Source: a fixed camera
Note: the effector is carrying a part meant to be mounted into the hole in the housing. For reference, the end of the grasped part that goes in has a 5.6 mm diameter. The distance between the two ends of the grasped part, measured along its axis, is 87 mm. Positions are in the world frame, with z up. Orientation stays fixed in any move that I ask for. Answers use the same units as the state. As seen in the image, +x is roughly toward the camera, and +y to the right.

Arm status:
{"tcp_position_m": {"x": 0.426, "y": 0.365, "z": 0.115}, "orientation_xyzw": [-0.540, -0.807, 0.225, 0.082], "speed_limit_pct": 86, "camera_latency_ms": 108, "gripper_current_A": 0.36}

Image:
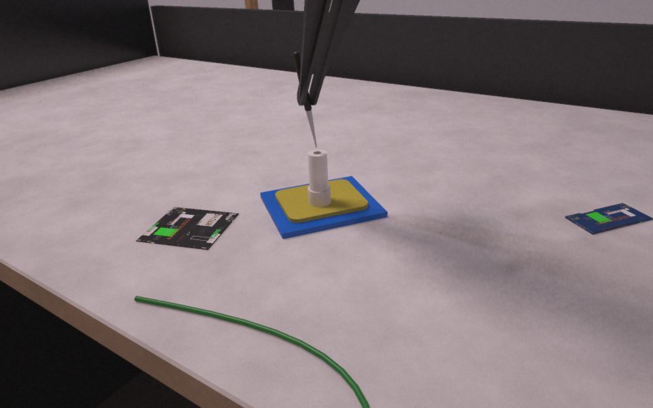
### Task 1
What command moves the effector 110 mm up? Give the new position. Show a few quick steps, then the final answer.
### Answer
Now at {"x": 0.426, "y": 0.365, "z": 0.115}
Move by {"x": 0.000, "y": 0.000, "z": 0.110}
x: 0.426 + 0.000 = 0.426
y: 0.365 + 0.000 = 0.365
z: 0.115 + 0.110 = 0.225
=> {"x": 0.426, "y": 0.365, "z": 0.225}
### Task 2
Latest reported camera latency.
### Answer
108 ms
